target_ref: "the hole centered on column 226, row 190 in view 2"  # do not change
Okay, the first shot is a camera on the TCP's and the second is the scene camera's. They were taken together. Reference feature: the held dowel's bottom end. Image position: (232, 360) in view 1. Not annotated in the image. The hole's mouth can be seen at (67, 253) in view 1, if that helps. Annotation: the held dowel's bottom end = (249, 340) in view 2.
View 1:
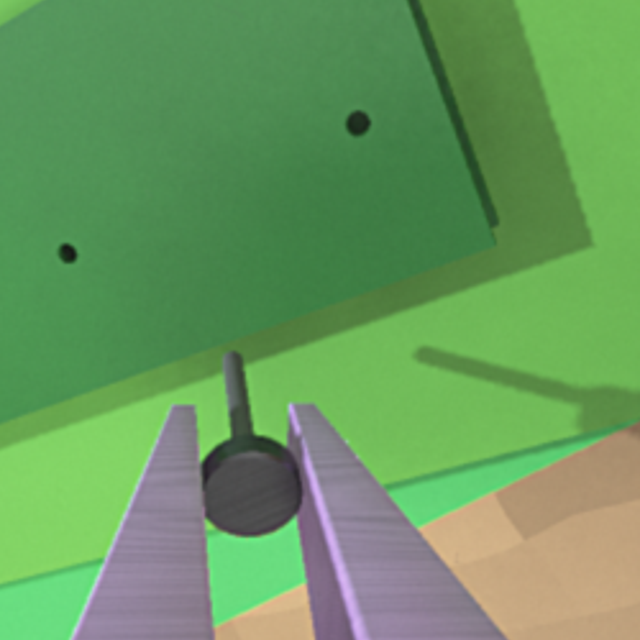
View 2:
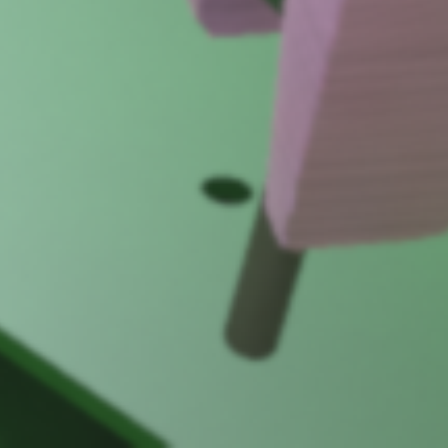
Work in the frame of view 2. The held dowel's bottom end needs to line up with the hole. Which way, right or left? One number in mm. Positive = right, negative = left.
-3

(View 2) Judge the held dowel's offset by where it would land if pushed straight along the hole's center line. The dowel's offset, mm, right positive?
3 mm

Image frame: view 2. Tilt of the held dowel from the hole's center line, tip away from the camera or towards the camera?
Away

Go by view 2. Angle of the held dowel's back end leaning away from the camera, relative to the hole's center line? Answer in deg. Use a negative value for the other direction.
-17

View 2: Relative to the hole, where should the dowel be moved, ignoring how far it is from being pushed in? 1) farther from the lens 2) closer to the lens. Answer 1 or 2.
1

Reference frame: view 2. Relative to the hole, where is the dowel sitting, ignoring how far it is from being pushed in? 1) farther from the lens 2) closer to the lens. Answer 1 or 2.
2
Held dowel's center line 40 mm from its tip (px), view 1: (248, 475)
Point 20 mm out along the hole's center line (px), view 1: (26, 290)
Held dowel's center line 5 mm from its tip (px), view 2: (262, 297)
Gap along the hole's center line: 13 mm
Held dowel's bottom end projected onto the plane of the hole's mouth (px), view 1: (248, 333)
